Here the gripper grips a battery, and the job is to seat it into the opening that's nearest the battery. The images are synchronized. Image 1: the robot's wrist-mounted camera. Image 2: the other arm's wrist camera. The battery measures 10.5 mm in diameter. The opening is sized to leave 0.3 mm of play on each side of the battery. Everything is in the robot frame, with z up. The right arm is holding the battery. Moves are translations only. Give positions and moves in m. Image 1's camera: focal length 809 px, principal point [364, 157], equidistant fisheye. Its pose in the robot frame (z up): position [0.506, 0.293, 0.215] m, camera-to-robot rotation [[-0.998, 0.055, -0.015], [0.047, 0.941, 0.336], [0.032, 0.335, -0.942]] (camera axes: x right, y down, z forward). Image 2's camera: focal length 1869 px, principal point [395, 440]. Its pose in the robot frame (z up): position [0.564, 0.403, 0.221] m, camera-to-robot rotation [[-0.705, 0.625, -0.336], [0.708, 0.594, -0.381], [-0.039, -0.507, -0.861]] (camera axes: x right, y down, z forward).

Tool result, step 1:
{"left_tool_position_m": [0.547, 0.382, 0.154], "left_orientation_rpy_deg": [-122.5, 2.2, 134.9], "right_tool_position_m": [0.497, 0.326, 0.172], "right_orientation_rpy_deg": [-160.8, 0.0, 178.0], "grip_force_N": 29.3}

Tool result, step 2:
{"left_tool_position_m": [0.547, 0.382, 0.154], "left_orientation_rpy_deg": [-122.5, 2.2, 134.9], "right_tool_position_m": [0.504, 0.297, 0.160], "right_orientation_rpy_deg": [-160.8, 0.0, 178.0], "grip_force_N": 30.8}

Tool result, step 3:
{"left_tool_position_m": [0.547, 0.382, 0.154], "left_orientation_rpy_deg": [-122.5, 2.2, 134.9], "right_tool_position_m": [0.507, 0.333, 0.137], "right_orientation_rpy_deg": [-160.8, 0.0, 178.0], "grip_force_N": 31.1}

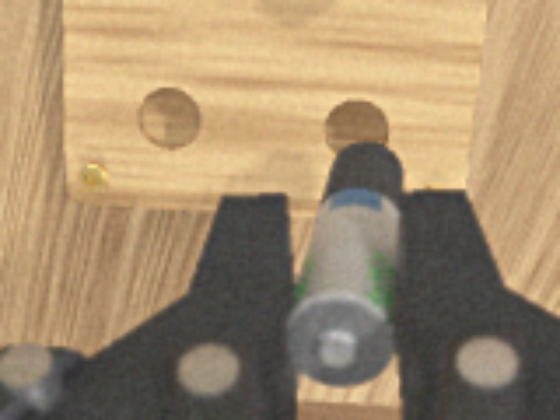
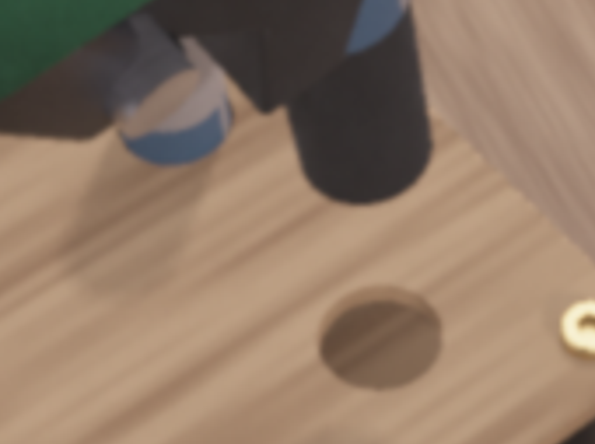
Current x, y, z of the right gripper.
[0.507, 0.333, 0.137]
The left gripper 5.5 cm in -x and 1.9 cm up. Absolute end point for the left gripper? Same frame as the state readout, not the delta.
[0.492, 0.382, 0.173]
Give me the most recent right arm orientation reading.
[-160.8, 0.0, 178.0]
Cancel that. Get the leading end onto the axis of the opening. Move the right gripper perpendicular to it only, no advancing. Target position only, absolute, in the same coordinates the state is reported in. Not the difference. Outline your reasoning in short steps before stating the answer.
Now at [0.507, 0.333, 0.137]
Move by [0.001, 0.001, 0.000]
x: 0.507 + 0.001 = 0.508
y: 0.333 + 0.001 = 0.334
z: 0.137 + 0.000 = 0.137
Final answer: [0.508, 0.334, 0.137]
